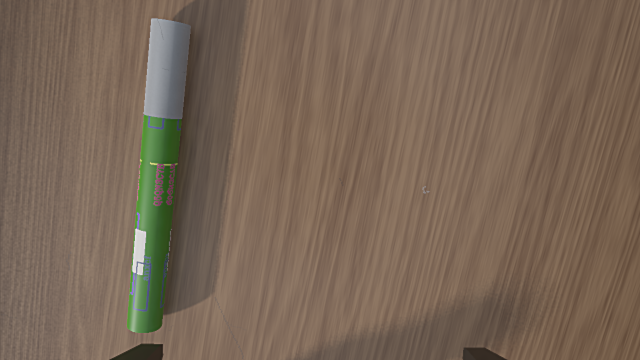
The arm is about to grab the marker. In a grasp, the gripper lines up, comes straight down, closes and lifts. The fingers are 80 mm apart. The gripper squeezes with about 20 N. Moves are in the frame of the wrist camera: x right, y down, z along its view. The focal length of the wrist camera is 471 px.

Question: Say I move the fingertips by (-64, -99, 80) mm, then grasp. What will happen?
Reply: It's held firmly, and lifts cleanly.

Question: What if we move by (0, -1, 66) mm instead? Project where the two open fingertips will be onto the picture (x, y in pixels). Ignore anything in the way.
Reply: (217, 287) and (413, 289)

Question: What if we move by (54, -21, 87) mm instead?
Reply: (347, 233) and (523, 236)
